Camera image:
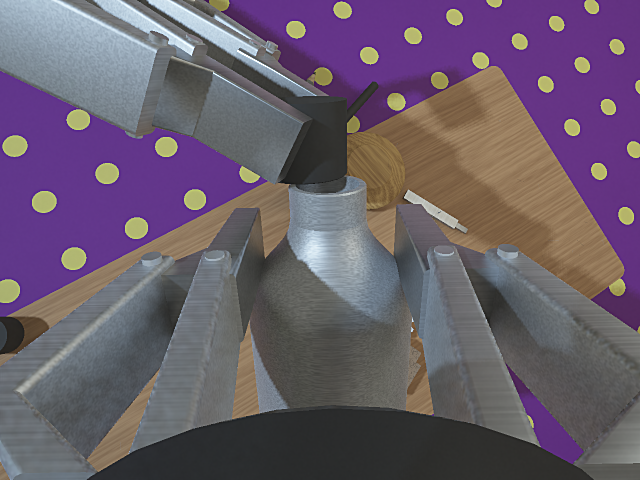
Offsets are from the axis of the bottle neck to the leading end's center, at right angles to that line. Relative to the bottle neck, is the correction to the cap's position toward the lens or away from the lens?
Toward the lens

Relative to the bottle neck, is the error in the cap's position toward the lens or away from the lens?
Away from the lens

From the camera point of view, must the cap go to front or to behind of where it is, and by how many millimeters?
To front, 14 mm

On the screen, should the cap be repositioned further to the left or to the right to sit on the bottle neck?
It should be repositioned further to the right.

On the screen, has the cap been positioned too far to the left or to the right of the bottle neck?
It has been positioned too far to the left.

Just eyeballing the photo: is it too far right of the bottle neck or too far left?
It's too far left.
